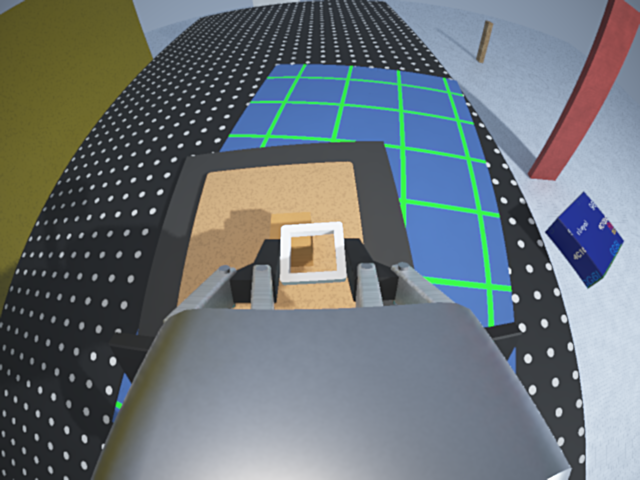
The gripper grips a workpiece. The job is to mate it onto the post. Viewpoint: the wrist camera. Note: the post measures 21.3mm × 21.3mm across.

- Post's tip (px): (290, 229)
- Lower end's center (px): (313, 255)
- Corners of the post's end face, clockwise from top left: (271, 214), (310, 211), (310, 245), (268, 247)
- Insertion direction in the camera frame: [0.05, 0.53, 0.85]
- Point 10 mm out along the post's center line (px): (287, 217)
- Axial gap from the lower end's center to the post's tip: 2 mm
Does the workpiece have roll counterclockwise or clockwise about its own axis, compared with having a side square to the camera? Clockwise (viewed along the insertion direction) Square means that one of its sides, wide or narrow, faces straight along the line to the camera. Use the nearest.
Clockwise
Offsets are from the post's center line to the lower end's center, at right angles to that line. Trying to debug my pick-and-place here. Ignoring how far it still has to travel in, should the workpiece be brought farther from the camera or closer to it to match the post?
Farther
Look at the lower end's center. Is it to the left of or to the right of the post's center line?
Right
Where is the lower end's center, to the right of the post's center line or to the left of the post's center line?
Right
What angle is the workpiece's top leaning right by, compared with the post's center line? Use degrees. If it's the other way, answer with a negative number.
-1
